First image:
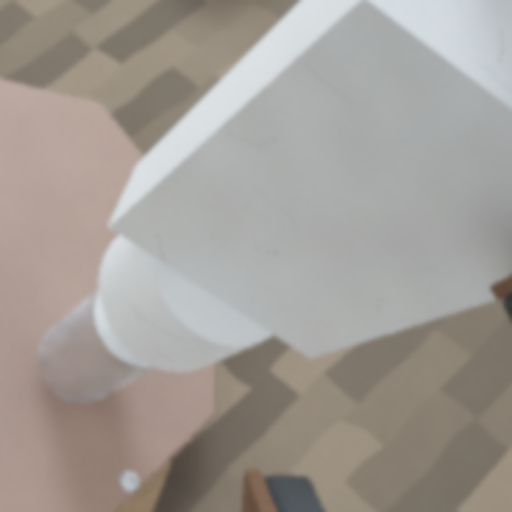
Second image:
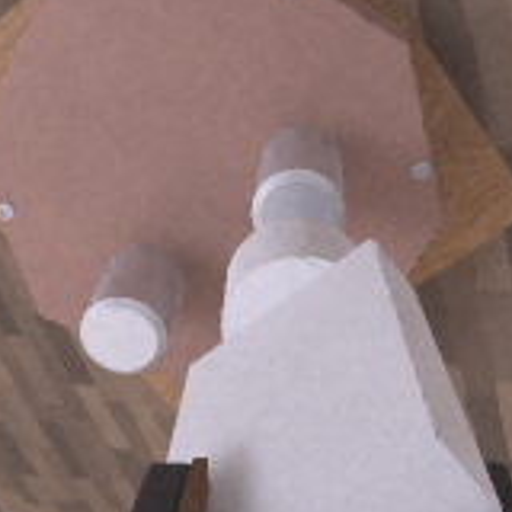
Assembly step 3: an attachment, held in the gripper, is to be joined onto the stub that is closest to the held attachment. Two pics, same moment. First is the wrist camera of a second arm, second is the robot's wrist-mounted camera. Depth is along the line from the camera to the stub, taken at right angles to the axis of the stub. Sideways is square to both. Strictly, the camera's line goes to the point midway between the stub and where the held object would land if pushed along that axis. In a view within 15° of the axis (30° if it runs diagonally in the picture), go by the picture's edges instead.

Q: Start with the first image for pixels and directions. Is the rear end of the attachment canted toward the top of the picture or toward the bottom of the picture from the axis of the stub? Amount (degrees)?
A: Down, 2.5 deg

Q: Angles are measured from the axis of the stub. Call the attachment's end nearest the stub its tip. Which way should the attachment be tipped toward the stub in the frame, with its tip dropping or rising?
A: dropping

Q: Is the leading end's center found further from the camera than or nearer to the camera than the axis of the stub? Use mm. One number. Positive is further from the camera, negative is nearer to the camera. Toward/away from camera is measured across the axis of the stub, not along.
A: -6.8

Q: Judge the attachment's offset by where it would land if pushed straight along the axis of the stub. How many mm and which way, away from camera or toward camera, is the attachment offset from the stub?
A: 6.8 mm toward the camera.
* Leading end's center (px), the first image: (169, 296)
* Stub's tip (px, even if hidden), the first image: (144, 316)
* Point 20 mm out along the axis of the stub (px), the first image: (189, 284)
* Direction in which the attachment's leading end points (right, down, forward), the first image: [-0.39, 0.25, 0.89]
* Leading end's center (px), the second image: (298, 284)
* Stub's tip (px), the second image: (297, 216)
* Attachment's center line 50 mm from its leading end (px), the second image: (303, 414)
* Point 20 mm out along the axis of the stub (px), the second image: (295, 251)
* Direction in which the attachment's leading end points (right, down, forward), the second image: [-0.04, -0.47, 0.88]
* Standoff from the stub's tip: 21.7 mm
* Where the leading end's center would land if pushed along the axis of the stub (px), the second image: (301, 244)
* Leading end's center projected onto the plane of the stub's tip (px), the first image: (120, 330)
